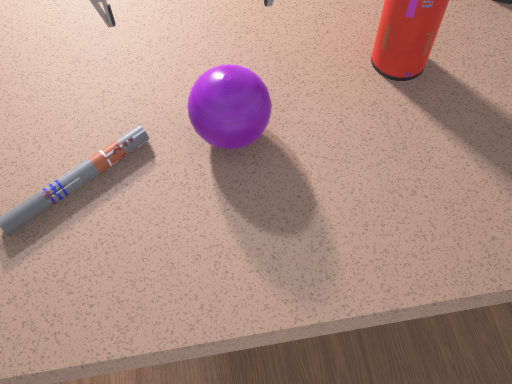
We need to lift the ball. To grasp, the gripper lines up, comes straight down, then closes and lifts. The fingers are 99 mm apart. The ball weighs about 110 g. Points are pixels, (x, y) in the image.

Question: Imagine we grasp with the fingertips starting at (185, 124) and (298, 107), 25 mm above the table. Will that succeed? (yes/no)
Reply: yes
